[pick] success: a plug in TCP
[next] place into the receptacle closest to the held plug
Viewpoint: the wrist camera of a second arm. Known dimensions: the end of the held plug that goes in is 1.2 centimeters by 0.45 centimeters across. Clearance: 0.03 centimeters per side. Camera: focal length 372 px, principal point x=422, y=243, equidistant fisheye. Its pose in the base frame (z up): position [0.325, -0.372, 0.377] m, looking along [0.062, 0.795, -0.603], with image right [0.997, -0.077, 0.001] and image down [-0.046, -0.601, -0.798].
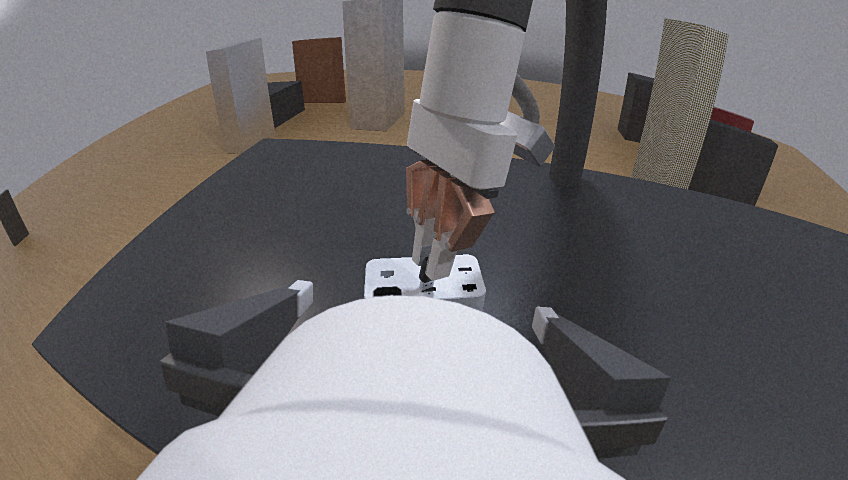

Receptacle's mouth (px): x=428, y=289
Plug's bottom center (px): x=426, y=287
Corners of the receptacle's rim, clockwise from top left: x=421, y=287, x=435, y=287, x=436, y=291, x=421, y=291
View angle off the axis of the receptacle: 45.8°
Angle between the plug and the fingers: 9.0°
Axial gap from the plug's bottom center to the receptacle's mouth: 2 mm
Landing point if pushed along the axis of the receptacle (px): x=426, y=288
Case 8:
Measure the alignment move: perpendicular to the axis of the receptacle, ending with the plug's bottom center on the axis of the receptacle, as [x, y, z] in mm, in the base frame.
[2.1, -1.0, 0.0]
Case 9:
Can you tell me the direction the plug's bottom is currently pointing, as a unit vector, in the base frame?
[-0.14, 0.07, -0.99]
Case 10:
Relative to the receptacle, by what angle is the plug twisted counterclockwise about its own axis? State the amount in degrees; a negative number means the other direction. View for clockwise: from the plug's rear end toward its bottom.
+28.2
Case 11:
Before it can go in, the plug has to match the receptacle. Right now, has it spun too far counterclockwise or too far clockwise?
counterclockwise
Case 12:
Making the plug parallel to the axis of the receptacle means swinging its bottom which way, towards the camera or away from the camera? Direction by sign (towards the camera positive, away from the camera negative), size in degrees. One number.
+3.4
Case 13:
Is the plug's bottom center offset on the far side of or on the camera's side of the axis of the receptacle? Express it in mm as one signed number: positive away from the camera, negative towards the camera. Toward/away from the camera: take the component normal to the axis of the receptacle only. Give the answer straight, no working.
+1
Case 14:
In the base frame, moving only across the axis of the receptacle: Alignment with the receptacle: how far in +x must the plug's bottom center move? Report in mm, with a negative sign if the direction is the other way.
+2
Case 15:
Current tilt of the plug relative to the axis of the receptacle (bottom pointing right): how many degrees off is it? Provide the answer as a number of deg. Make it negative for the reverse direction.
-8.5
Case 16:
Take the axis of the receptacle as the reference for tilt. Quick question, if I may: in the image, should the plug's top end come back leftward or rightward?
It should come back 8.5° leftward.
